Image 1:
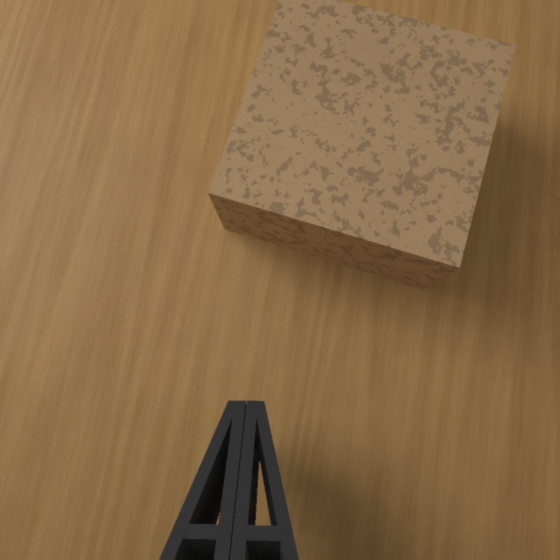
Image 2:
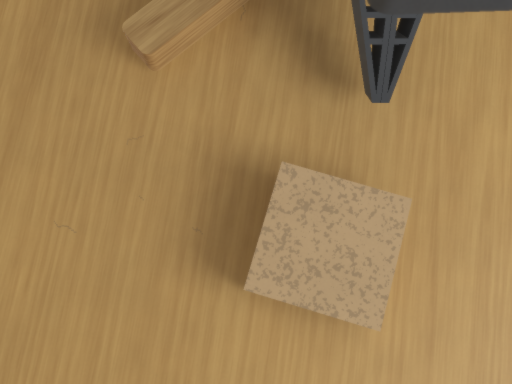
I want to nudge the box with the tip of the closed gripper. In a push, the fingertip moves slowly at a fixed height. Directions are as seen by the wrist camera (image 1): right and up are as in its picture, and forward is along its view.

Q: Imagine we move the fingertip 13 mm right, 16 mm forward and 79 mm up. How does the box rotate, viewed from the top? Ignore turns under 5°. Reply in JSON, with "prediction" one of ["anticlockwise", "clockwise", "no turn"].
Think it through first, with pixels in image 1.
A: The push goes from [248, 422] to [298, 115].
In image 1, it goes mostly up.
The center of mass is at [357, 145].
The push's line passes left of the center of mass.
Pushing up, left of the center of mass, turns it clockwise.
Answer: {"prediction": "clockwise"}
